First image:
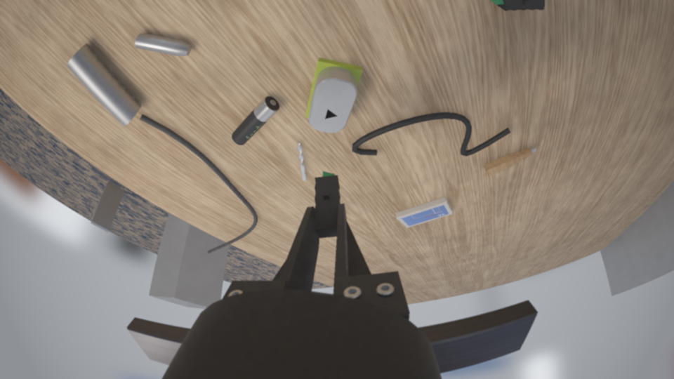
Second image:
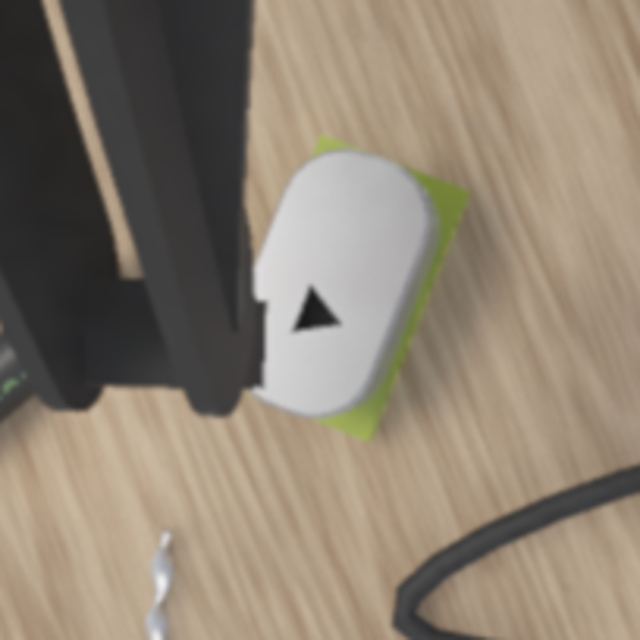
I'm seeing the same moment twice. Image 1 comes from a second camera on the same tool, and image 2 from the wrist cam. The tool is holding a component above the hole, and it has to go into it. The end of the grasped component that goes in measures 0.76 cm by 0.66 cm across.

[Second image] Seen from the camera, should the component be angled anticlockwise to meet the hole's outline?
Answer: No
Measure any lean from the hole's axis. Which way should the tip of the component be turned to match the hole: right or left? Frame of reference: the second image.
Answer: Right
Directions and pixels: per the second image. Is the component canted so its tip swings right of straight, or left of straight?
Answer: Left
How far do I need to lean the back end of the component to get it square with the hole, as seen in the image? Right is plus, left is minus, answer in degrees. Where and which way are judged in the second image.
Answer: -3°
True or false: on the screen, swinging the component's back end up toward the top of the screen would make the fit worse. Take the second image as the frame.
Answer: True
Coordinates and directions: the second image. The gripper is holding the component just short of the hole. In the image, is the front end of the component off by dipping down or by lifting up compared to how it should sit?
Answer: down
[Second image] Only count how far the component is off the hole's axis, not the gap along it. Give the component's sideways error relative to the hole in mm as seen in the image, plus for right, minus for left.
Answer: -1.9 mm
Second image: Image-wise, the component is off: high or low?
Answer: Low
